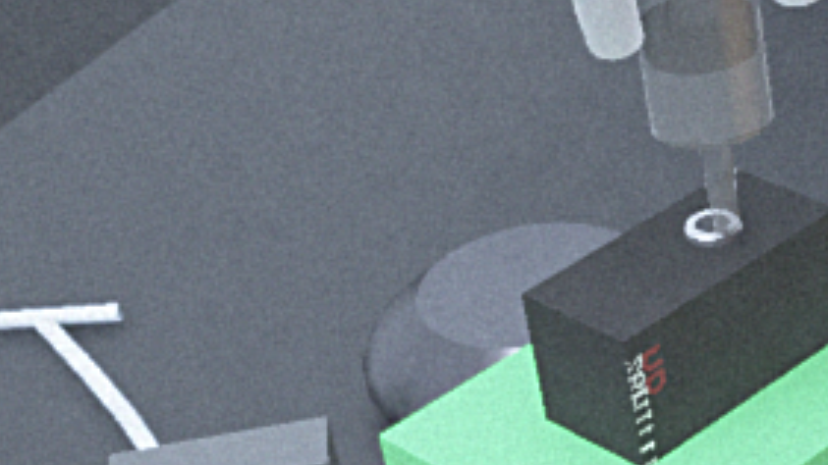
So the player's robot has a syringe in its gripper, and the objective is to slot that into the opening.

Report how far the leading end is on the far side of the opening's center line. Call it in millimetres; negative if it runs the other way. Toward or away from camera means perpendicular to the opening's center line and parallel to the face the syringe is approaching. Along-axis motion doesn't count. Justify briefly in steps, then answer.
Leading end at (727, 229), opening at (712, 222)
Gap along the axis ≈ 0.2 mm
Pushed straight in, it lands at (727, 230)
Its miss has a component of 9.7 px nearer to the camera
Scale that way ≈ 3.02 px/mm
Offset = 9.7 / 3.02 = 3.2 mm
Answer: -3.2

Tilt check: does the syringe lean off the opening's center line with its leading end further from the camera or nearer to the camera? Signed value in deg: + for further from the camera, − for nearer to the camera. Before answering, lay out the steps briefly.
If it were straight, the syringe would be seen about 59° from end-on
It's seen about 61° from end-on
Its rear end leans 61 - 59 = 2° further from the camera, so its leading end points nearer to the camera
Answer: -2

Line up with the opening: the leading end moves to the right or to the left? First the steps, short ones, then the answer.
Leading end at (727, 229), opening at (712, 222)
Gap along the axis ≈ 0.2 mm
Pushed straight in, it lands at (727, 230)
Its miss has a component of 14.6 px to the right
Scale that way ≈ 5.95 px/mm
Offset = 14.6 / 5.95 = 2.5 mm
Answer: Left
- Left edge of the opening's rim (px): (693, 225)
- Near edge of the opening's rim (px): (713, 232)
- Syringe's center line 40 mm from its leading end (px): (696, 10)
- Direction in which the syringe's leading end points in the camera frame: [0.09, 0.84, 0.54]
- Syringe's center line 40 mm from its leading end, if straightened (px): (699, 13)
